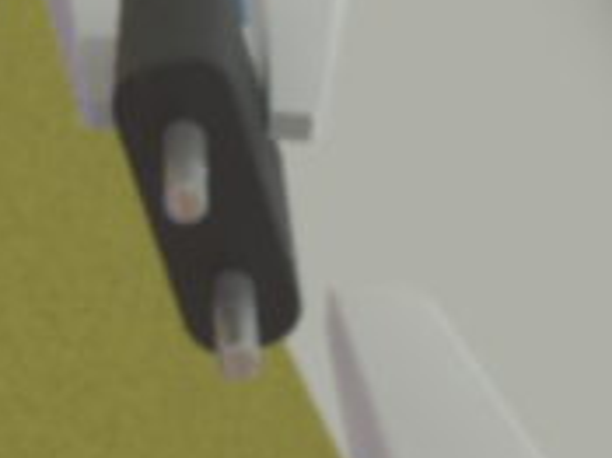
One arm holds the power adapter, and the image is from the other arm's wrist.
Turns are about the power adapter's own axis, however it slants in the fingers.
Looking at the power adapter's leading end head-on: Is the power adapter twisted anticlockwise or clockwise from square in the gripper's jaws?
Anticlockwise
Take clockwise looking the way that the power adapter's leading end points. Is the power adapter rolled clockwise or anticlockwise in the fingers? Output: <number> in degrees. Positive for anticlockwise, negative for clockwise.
-21
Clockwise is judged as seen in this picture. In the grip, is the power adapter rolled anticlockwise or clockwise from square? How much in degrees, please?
Anticlockwise, 21°
